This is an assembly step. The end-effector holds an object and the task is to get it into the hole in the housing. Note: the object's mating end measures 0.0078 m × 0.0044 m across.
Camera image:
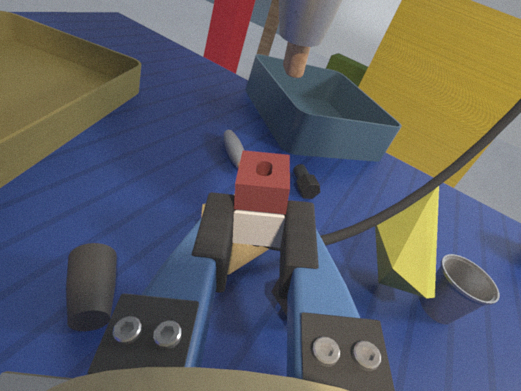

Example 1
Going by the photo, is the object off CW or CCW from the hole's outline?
It's off 13° CCW.

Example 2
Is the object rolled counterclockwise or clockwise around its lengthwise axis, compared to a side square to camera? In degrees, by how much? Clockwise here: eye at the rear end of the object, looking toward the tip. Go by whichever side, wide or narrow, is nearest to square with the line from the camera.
Counterclockwise, 18 degrees

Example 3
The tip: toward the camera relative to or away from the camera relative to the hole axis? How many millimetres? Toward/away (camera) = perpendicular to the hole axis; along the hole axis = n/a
Away, 0.7 mm

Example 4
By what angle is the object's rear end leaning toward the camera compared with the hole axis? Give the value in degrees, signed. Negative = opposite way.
+9

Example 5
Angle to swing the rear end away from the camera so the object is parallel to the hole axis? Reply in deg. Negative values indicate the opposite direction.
+9

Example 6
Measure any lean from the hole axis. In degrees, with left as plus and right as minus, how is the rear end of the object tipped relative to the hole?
-5°

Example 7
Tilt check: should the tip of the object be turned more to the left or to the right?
right

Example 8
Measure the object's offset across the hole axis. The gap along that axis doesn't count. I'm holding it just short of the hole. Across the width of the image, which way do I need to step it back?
To the left.

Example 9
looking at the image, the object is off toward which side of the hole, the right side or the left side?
the right side

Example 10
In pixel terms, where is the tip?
(292, 70)

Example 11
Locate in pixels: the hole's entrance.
(264, 168)

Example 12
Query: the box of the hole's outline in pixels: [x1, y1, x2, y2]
[255, 161, 272, 176]

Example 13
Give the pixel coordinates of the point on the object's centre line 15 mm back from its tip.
(308, 4)

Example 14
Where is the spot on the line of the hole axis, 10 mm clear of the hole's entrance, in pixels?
(267, 137)

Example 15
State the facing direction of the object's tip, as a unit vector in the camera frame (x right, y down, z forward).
[-0.15, 0.69, 0.71]

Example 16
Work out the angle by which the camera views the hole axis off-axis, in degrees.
58 degrees

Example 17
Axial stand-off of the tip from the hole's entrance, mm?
28.7 mm

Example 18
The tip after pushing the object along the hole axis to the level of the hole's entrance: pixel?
(279, 168)

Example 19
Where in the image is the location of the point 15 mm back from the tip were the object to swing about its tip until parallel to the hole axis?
(301, 0)
